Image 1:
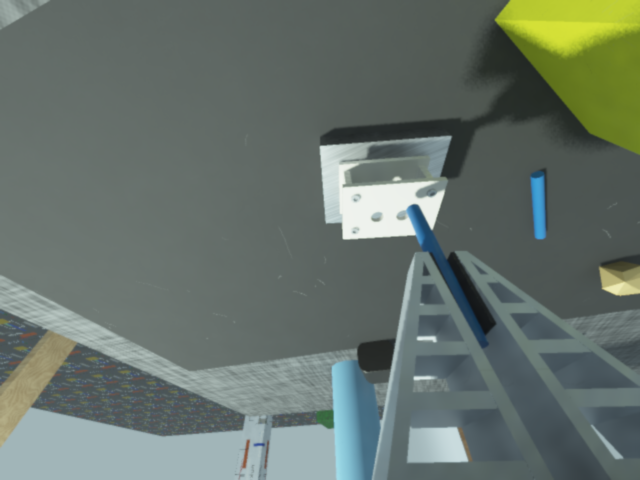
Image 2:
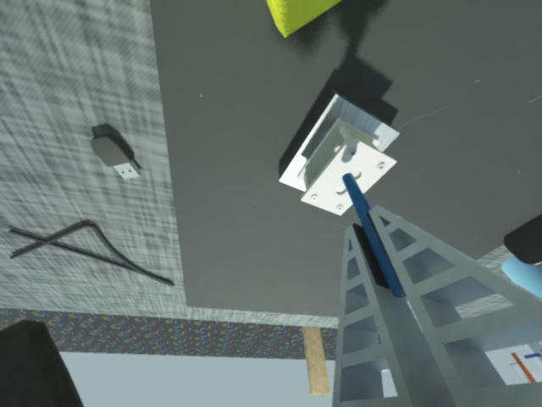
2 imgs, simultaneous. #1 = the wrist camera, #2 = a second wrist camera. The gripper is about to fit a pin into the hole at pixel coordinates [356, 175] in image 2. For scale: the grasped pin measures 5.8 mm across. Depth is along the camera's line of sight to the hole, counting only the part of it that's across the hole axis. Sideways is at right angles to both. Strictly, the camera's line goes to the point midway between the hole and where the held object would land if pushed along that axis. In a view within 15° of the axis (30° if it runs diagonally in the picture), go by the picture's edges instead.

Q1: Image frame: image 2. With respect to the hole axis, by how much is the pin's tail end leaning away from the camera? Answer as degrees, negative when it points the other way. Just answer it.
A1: 1.1
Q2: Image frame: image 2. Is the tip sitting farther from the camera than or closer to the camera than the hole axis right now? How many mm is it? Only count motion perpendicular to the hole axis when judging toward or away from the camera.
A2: Closer, 8.4 mm
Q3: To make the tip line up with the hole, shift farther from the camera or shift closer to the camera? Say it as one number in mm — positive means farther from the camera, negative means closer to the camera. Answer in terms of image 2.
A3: 8.4
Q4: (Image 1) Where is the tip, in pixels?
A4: [413, 209]
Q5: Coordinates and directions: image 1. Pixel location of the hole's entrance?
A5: [403, 215]
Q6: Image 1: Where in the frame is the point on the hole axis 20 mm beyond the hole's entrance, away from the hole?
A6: [416, 245]
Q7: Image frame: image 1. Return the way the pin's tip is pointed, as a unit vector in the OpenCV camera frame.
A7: [0.00, -0.69, 0.72]
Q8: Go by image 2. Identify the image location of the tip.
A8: [347, 177]
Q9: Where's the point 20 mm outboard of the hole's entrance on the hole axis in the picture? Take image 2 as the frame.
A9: [369, 200]
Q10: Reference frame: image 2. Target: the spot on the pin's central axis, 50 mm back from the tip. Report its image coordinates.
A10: [393, 273]
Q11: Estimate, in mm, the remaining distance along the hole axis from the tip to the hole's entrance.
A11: 8.0 mm
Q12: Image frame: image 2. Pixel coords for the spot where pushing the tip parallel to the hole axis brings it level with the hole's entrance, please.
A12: [343, 168]
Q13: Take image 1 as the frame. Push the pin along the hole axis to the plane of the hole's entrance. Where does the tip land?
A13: [407, 198]
